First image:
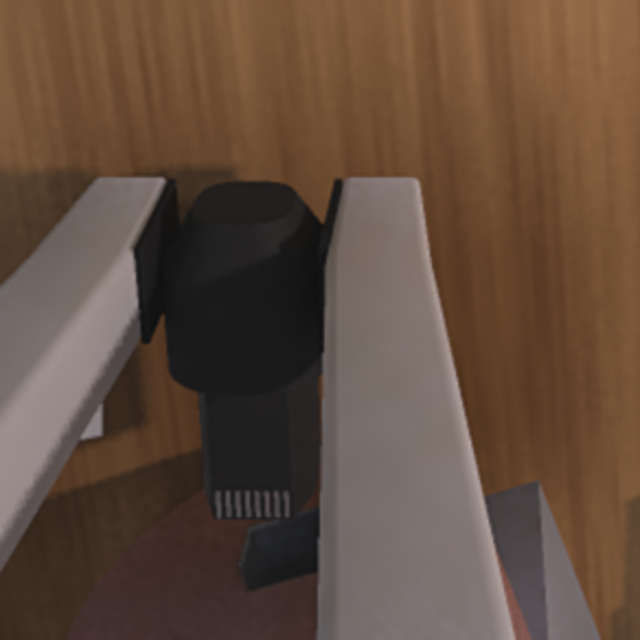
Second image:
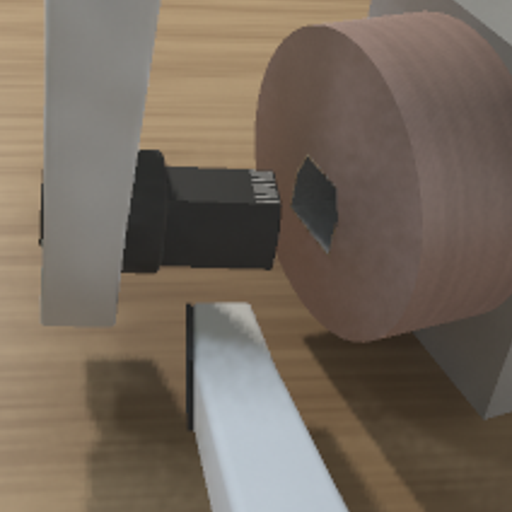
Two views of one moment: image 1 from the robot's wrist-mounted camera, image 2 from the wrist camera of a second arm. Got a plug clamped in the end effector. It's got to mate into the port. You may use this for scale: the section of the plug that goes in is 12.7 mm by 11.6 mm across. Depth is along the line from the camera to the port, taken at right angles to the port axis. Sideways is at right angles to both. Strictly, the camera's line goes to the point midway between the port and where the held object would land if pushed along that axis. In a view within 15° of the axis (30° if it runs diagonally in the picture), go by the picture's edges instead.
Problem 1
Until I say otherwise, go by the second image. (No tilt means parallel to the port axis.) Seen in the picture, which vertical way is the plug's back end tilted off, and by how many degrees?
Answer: Up, 13°
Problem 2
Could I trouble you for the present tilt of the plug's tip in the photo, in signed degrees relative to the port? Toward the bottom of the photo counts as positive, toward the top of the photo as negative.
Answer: +13°
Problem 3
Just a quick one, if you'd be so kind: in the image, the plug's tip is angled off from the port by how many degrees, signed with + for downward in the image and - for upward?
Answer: +13°
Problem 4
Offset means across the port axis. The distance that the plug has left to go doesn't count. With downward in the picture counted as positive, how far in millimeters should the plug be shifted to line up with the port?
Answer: -1.0 mm
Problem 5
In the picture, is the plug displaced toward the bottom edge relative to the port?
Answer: Yes
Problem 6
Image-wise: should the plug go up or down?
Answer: Up
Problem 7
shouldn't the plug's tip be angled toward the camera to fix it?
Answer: no
